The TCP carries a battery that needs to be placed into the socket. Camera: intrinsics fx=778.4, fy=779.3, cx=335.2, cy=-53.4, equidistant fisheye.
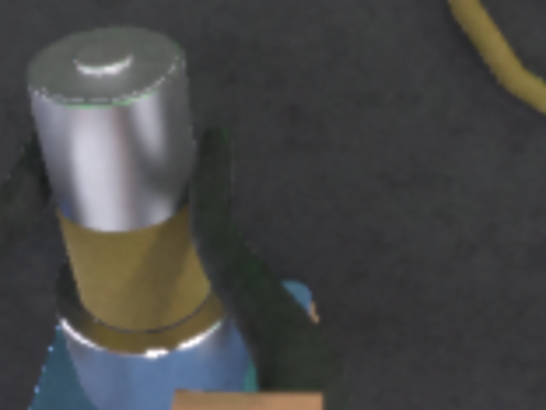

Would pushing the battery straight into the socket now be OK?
Yes. It's lined up and straight, so slide it straight in.
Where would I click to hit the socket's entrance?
[145, 283]
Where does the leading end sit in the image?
[144, 282]
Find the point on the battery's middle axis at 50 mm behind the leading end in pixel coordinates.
[104, 61]
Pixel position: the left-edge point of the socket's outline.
[78, 293]
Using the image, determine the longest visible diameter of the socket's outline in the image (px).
135 px
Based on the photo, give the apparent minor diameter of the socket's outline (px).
94 px
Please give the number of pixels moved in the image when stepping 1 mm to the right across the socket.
5.1
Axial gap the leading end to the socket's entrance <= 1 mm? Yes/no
Yes
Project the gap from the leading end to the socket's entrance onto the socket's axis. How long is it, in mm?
0.2 mm
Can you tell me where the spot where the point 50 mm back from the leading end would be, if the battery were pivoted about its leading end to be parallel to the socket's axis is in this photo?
[104, 61]
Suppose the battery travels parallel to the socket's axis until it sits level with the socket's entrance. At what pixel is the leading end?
[145, 283]
